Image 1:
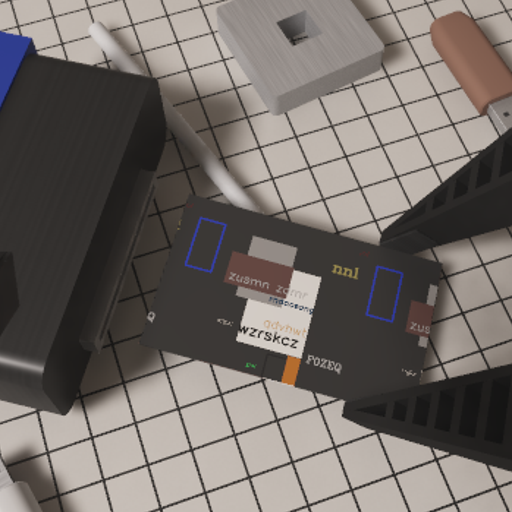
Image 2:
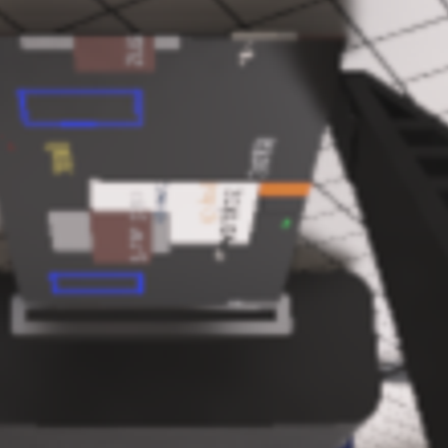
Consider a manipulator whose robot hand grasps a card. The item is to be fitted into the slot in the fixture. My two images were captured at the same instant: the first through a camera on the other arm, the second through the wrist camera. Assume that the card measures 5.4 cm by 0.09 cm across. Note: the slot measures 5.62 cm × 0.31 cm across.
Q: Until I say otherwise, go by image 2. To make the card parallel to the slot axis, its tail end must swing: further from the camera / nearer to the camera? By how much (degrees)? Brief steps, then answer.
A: Tip at [150, 303]
50 mm back along its center line: [152, 175]
If it were straight, that would be at [150, 205]
The difference has a component of 30.9 px further from the camera
At about 5.49 px/mm, that's 30.9 / 5.49 = 5.6 mm
Its tail end leans asin(5.6 / 50) = 6° that way, so its tip points nearer to the camera
So: nearer, 6°
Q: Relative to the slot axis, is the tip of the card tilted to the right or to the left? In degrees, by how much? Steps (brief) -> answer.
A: Tip at [150, 303]
50 mm back along its center line: [152, 175]
If it were straight, that would be at [150, 205]
The difference has a component of 1.5 px to the right
At about 6.07 px/mm, that's 1.5 / 6.07 = 0.2 mm
Its tail end leans asin(0.2 / 50) = 0° that way
So: 0°
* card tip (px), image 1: [164, 266]
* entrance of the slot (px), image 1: [128, 259]
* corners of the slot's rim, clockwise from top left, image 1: [153, 183], [154, 188], [100, 341], [98, 338]
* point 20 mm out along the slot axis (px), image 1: [188, 273]
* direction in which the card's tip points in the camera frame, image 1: [-0.96, -0.27, 0.00]
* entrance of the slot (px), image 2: [151, 315]
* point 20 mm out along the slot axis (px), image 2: [151, 285]
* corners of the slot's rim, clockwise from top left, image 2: [25, 308], [276, 308], [277, 321], [24, 320]
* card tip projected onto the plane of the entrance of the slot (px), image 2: [150, 320]
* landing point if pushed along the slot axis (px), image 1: [127, 257]
